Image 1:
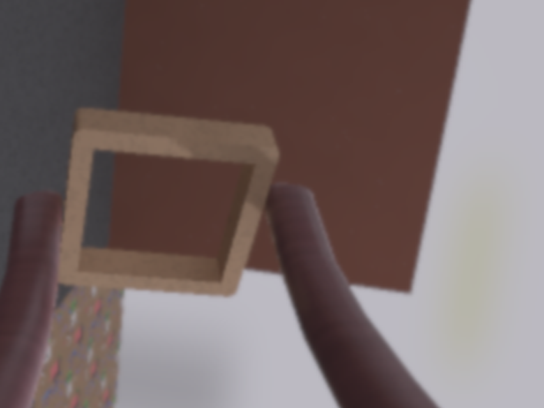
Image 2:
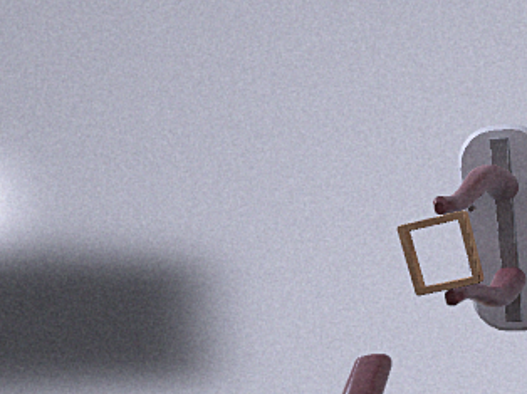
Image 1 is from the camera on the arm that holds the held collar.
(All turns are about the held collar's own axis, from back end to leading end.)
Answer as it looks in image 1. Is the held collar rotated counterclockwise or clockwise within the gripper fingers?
Clockwise

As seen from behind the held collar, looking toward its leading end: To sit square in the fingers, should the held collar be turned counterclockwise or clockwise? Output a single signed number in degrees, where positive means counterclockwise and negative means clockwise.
9

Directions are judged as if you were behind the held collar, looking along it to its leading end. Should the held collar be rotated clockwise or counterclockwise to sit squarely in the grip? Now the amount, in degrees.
9° counterclockwise

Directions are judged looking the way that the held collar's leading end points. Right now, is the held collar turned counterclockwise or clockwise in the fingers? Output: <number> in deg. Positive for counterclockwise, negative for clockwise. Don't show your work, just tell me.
-9
